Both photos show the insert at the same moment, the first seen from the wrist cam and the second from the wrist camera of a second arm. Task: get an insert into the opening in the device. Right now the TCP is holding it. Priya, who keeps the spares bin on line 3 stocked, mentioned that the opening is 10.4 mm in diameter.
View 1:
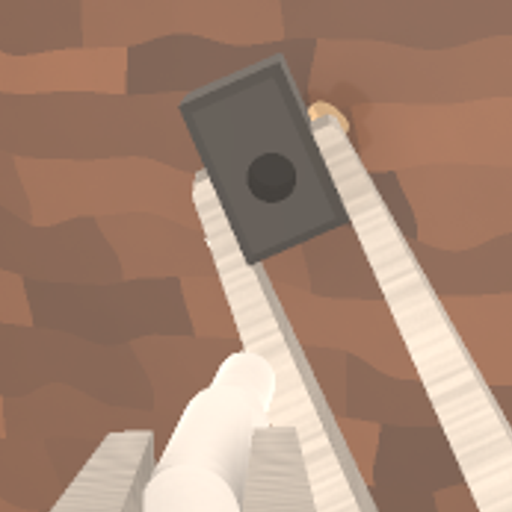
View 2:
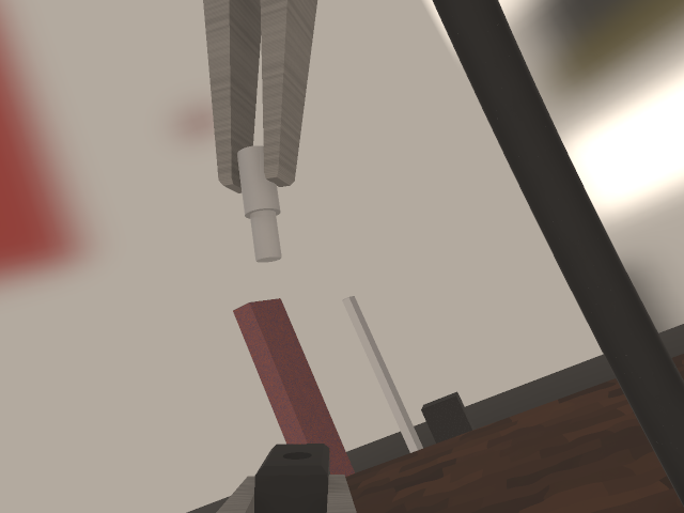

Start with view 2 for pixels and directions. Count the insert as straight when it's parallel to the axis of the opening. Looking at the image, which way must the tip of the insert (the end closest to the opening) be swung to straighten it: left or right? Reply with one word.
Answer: left
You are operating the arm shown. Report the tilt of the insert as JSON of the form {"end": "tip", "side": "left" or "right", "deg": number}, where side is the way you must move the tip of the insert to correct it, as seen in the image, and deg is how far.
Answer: {"end": "tip", "side": "left", "deg": 8}
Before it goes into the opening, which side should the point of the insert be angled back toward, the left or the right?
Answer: It should be angled back toward the left.
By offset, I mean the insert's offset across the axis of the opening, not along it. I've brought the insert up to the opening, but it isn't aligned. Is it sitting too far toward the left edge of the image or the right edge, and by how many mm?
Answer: The left edge, 10.6 mm
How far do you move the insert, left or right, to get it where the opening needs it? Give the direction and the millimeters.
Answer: 10.6 mm right
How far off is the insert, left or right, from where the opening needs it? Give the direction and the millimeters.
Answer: 10.6 mm left
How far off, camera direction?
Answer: 14.2 mm too close to the camera.
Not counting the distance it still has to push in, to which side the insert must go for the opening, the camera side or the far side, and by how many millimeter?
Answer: To the far side, 14.2 mm.
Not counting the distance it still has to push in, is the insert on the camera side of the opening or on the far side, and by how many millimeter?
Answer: On the camera side, 14.2 mm.
